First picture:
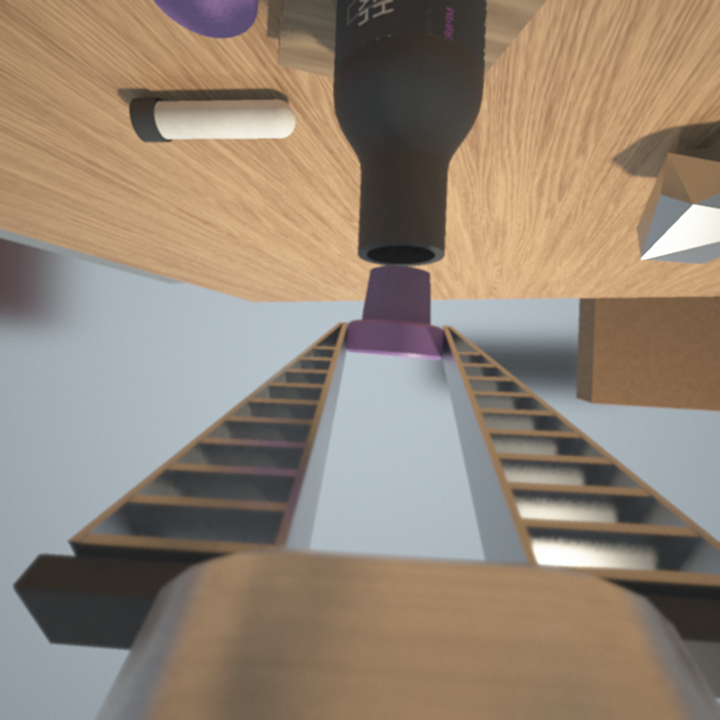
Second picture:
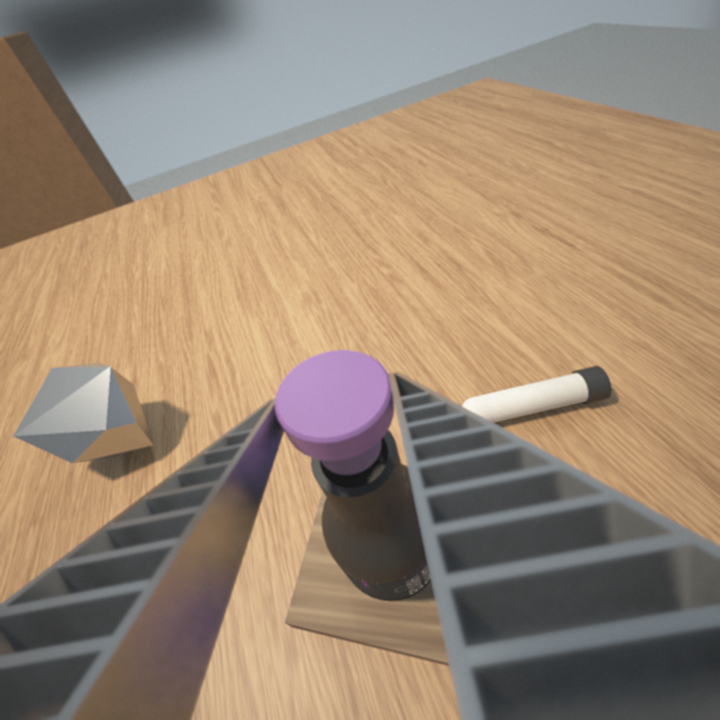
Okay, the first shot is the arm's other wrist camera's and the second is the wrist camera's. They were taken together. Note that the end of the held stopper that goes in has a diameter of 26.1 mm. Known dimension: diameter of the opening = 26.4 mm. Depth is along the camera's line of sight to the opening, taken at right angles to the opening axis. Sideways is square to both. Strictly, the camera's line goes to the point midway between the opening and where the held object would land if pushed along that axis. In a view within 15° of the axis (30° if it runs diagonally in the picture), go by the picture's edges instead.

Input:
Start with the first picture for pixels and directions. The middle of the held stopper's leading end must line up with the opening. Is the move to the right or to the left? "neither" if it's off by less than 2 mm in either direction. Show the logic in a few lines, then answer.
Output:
Leading end at (400, 273), opening at (400, 255)
Gap along the axis ≈ 6.6 mm
Pushed straight in, it lands at (400, 255)
Its miss has a component of 0.2 px to the right
Scale that way ≈ 2.62 px/mm
Offset = 0.2 / 2.62 = 0.1 mm
=> neither
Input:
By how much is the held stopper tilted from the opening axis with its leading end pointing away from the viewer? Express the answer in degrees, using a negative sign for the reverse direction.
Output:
-1
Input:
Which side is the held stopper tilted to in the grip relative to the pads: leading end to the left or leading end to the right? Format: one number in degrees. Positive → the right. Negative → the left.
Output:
+3
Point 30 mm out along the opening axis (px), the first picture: (397, 334)
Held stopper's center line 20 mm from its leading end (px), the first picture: (395, 325)
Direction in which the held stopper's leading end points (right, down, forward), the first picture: [0.08, -1.00, -0.01]
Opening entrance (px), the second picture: (353, 454)
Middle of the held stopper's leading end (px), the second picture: (349, 445)
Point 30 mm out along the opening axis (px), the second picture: (334, 407)
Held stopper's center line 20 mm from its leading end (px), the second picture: (339, 412)
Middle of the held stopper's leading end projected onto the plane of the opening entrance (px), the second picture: (353, 454)
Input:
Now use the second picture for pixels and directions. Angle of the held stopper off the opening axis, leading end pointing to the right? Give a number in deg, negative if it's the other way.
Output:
-3
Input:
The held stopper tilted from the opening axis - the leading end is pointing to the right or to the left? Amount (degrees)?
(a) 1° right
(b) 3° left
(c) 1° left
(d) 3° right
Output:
b
